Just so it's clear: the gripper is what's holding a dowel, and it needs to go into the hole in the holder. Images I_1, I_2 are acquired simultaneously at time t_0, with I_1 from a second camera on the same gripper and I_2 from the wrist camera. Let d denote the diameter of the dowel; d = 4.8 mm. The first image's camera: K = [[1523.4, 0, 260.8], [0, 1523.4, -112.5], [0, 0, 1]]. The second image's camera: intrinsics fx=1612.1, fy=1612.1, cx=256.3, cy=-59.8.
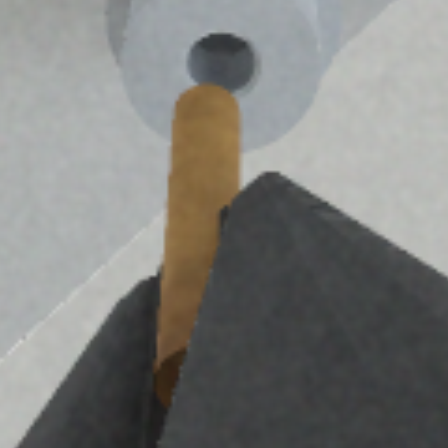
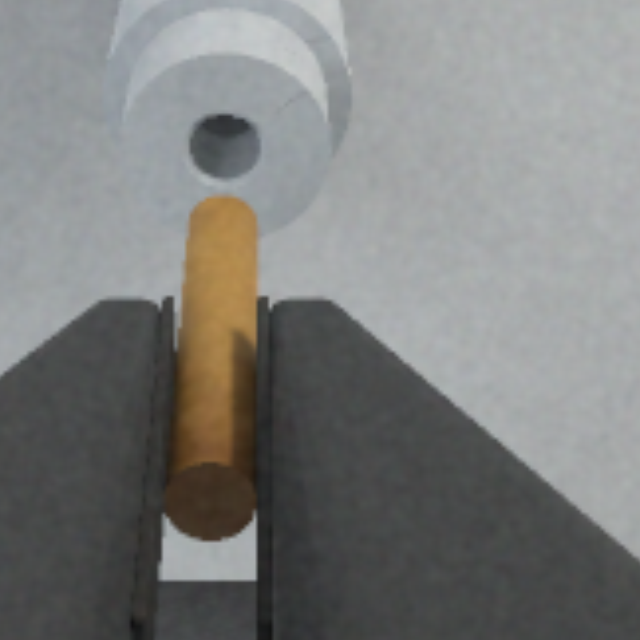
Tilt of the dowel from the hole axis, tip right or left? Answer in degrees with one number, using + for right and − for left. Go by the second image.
0

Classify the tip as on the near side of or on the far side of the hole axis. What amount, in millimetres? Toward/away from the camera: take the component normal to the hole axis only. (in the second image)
1 mm to the far side

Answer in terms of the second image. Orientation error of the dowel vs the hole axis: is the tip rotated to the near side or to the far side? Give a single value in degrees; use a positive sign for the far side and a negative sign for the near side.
1

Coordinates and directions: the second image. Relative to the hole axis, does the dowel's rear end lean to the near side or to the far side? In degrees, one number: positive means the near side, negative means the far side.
1

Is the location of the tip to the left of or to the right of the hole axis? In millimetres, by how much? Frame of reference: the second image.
0 mm
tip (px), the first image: (206, 113)
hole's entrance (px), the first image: (221, 66)
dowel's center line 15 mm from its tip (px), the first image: (203, 230)
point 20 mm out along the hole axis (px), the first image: (213, 202)
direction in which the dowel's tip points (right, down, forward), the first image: [-0.02, -0.35, 0.94]
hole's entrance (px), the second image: (225, 150)
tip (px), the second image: (222, 226)
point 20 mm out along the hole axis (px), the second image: (219, 297)
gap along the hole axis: 9 mm
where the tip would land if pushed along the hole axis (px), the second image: (225, 163)
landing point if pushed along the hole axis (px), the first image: (210, 57)

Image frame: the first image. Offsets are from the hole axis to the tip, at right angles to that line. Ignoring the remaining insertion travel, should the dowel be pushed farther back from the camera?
Yes.

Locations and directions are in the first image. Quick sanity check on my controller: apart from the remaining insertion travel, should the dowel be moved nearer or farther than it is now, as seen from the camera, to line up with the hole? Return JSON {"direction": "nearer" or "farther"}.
{"direction": "farther"}
